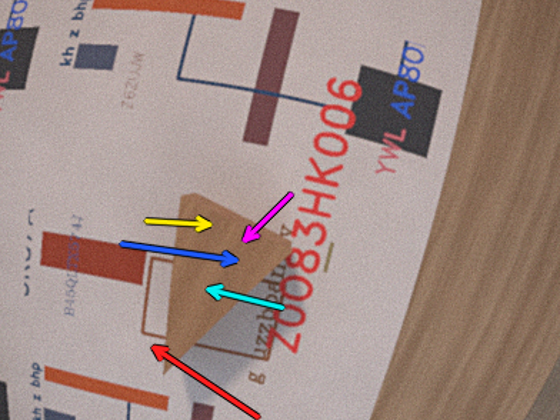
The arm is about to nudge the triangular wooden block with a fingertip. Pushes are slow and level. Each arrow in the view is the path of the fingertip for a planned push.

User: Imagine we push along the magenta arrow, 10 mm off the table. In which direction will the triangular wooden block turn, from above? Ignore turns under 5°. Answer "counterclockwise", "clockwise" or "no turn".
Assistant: no turn
